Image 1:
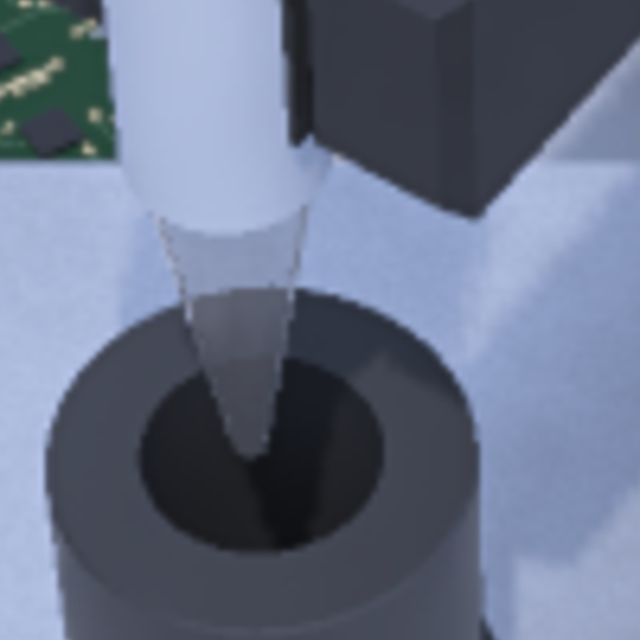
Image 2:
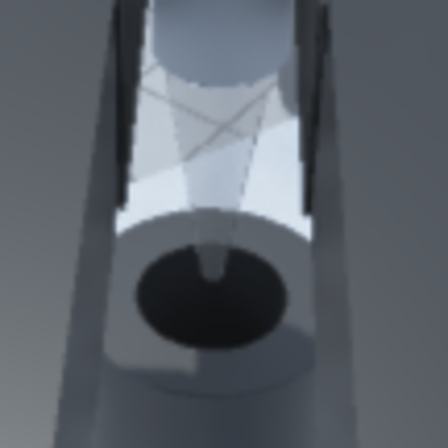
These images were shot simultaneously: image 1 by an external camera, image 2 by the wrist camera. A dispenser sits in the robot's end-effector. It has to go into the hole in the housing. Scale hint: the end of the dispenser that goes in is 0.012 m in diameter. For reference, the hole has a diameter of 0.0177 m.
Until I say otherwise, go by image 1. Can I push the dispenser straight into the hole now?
Yes. It's lined up and straight, so slide it straight in.
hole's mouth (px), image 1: (261, 453)
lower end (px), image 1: (249, 444)
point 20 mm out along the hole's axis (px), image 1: (248, 278)
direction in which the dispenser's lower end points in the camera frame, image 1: [0.00, 0.64, 0.77]
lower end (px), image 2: (212, 272)
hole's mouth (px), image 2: (211, 295)
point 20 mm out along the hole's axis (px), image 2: (216, 164)
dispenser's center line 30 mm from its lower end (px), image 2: (219, 63)
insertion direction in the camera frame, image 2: [-0.03, 0.86, 0.50]
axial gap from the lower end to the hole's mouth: 2.5 mm
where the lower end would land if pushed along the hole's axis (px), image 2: (211, 287)
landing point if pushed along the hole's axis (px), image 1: (251, 465)
